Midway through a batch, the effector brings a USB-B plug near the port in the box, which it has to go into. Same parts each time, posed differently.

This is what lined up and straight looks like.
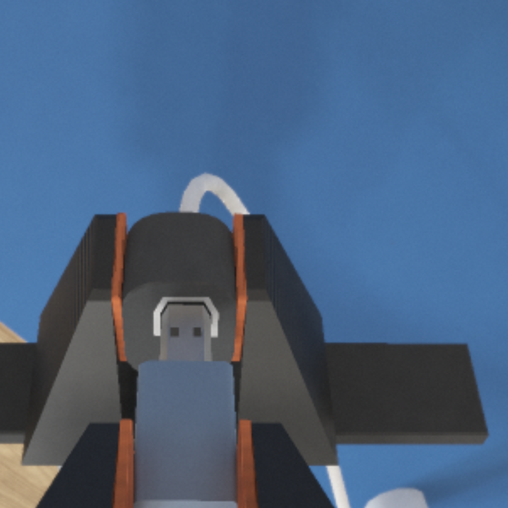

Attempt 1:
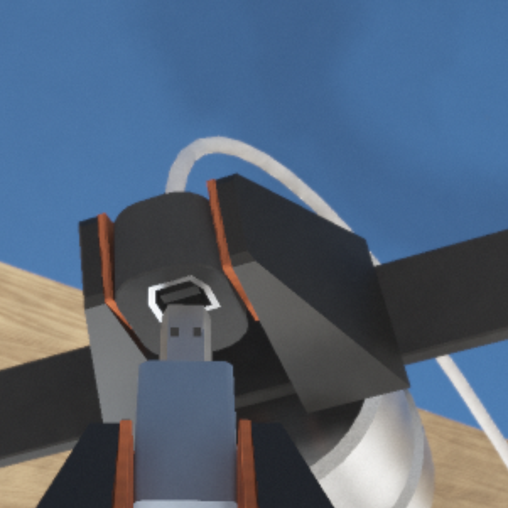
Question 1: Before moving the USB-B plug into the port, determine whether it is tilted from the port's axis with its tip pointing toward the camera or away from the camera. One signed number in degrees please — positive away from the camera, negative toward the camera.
4
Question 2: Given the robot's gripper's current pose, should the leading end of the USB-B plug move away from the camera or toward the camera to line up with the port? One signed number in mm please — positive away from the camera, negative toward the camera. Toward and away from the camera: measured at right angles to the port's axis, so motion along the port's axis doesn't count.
-2.0
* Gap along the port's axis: 2.6 mm

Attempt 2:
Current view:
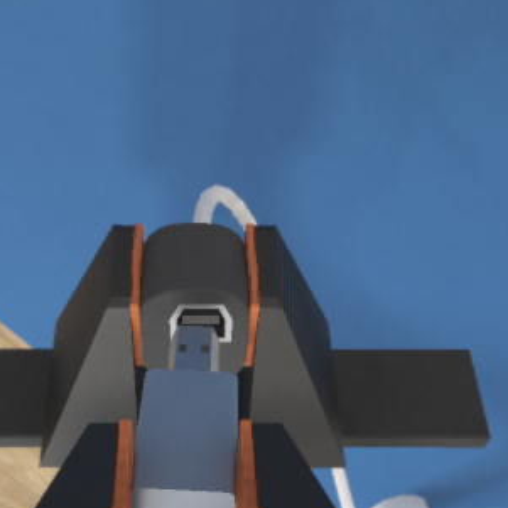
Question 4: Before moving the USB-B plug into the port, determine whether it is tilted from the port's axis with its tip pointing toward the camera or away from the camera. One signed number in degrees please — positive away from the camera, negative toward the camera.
10
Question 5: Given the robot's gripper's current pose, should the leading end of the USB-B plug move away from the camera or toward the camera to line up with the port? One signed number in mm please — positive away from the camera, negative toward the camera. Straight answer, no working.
0.8
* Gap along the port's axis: 4.6 mm

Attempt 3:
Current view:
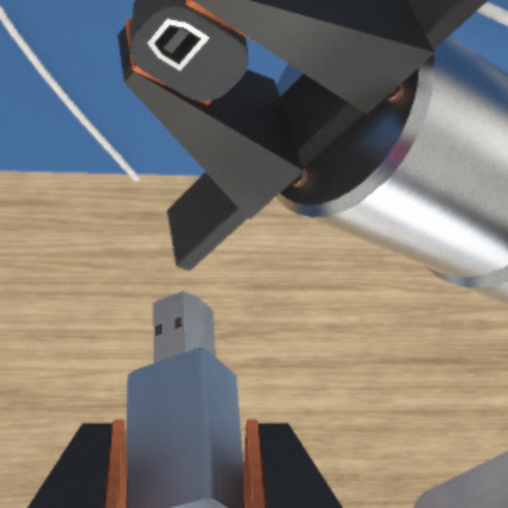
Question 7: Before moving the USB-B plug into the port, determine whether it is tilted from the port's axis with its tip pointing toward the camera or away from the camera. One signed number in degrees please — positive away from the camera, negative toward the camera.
-5
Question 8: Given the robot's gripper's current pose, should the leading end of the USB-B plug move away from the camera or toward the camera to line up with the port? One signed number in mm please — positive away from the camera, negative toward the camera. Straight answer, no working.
-6.1
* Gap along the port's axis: 67.4 mm

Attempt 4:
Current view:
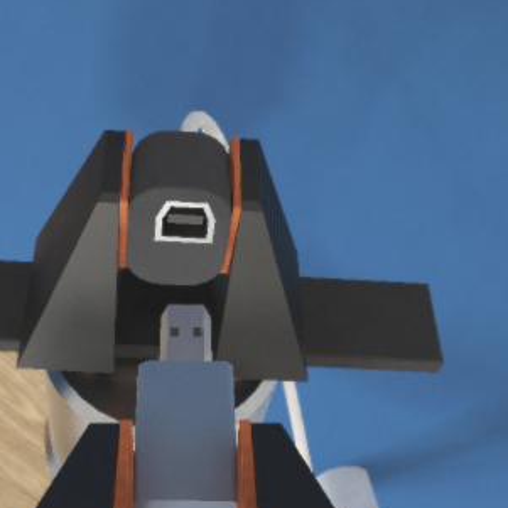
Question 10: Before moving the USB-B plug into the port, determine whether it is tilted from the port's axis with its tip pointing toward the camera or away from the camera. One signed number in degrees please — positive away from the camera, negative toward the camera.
0
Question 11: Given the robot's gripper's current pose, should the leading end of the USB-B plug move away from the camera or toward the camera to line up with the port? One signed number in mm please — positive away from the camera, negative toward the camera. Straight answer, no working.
-1.5
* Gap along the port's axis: 21.0 mm
